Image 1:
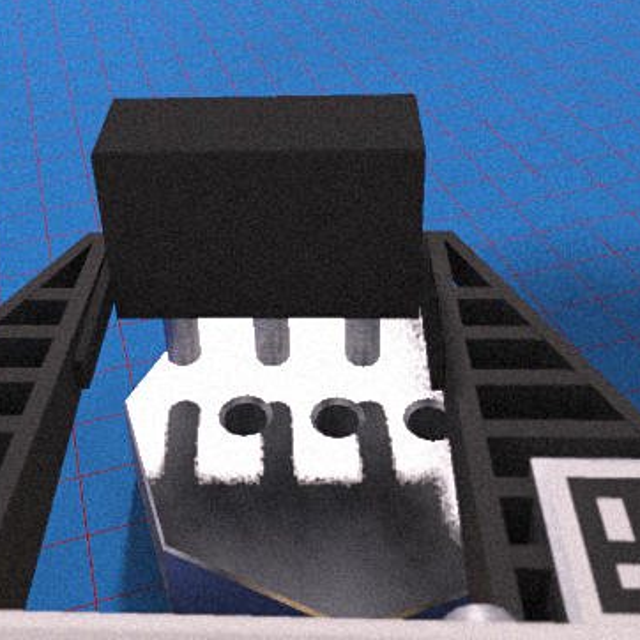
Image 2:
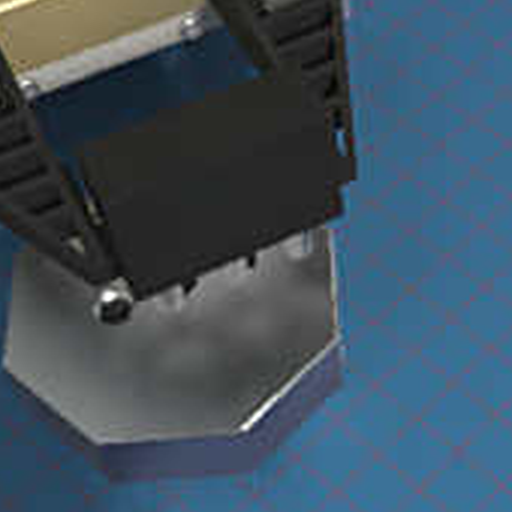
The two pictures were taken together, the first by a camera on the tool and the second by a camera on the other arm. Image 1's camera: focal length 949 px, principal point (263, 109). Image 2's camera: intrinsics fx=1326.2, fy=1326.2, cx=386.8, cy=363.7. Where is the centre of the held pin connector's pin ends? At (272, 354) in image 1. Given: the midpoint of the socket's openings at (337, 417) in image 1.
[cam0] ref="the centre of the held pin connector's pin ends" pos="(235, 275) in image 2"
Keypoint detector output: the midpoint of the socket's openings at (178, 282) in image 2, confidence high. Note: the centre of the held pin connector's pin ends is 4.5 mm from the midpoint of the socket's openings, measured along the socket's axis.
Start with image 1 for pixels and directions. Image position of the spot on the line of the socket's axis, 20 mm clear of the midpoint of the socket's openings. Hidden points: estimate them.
(335, 297)
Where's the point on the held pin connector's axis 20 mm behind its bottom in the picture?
(265, 234)
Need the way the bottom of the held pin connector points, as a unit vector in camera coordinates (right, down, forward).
[0.05, 0.87, 0.49]
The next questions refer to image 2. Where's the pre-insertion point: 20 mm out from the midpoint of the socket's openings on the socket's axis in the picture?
(158, 209)
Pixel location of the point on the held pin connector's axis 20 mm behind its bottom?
(219, 199)
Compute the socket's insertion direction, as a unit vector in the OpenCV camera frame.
[0.03, 0.54, 0.84]
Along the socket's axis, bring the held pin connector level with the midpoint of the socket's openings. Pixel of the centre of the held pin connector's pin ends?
(238, 290)
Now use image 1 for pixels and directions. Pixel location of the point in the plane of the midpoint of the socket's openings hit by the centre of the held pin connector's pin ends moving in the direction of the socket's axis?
(274, 378)
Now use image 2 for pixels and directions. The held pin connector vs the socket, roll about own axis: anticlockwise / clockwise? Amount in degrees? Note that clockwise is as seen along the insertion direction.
1 degree anticlockwise
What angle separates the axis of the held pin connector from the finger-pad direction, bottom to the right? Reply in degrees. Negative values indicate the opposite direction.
0
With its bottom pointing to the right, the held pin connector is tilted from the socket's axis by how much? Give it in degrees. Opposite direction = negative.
0
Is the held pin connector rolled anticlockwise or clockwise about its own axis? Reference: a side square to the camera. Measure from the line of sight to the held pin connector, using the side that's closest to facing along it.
Anticlockwise
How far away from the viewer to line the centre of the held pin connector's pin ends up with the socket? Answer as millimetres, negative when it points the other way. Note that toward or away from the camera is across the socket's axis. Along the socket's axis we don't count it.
4.8
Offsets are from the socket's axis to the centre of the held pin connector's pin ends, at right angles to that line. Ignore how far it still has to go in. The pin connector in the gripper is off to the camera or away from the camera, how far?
To the camera, 4.8 mm.
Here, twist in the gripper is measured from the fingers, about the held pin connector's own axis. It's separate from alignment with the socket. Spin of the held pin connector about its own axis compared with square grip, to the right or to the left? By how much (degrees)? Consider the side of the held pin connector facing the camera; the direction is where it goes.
0 degrees
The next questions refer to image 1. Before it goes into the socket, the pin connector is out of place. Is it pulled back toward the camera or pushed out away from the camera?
Pushed out
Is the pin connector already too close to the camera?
No
